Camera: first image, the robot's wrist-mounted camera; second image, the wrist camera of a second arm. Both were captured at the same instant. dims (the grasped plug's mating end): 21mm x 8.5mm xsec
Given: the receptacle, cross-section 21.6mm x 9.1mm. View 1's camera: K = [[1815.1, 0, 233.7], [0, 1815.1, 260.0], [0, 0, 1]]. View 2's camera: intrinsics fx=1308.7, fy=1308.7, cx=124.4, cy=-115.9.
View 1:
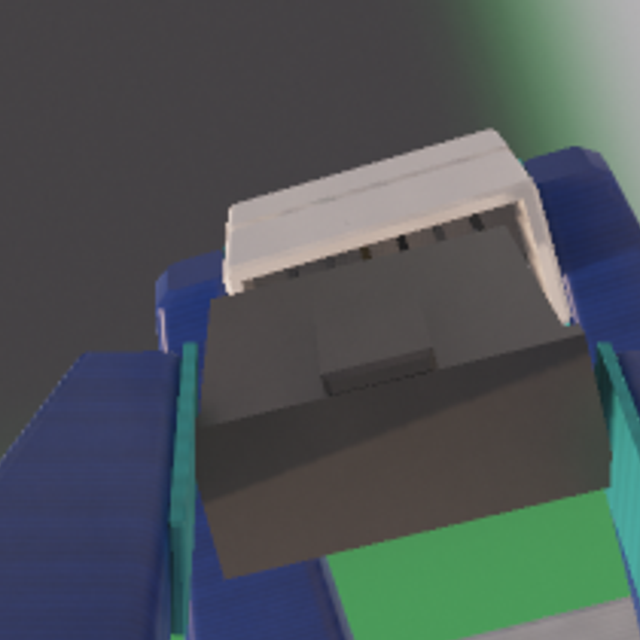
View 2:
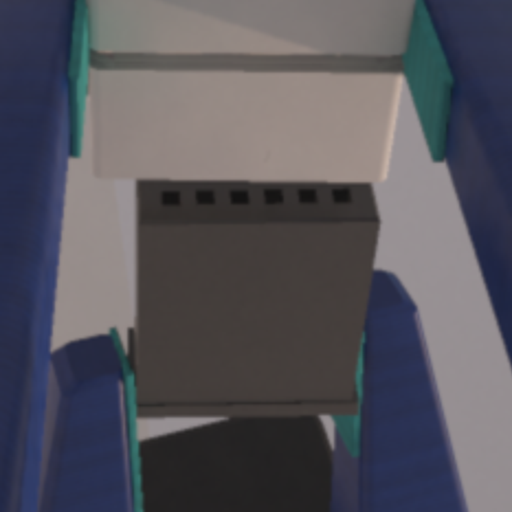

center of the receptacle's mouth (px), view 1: (397, 297)
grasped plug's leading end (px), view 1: (371, 318)
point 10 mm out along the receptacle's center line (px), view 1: (408, 335)
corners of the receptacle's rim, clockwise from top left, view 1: (240, 281), (523, 199), (554, 313), (275, 393)
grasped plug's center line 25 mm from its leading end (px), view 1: (397, 439)
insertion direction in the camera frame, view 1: [0.01, -0.24, 0.97]
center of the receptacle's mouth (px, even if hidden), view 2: (235, 132)
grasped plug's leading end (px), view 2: (254, 183)
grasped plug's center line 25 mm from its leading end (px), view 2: (240, 357)
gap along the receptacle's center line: 7.6 mm
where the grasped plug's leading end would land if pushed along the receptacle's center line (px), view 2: (259, 122)
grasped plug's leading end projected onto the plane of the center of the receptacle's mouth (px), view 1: (365, 290)
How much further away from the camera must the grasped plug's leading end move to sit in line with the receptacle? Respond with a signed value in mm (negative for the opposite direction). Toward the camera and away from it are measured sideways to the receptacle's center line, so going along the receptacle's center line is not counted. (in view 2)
-1.5
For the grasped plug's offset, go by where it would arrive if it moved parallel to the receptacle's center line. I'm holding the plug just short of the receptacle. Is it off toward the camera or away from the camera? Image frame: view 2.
It's off away from the camera.
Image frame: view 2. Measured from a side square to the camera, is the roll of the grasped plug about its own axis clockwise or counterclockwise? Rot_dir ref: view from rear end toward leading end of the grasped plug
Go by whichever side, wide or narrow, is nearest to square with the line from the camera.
clockwise
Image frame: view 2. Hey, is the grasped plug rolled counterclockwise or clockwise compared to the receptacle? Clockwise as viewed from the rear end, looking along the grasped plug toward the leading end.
clockwise
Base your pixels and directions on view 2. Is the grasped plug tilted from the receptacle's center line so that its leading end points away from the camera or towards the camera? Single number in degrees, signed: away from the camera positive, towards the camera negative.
0
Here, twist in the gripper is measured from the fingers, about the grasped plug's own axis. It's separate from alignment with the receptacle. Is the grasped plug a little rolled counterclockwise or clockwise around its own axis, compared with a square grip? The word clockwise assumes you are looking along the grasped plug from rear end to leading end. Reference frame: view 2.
counterclockwise
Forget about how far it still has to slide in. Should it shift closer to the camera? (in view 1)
No
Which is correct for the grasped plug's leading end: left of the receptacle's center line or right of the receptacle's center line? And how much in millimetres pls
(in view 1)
left, 2.2 mm
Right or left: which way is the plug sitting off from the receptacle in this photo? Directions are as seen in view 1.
left
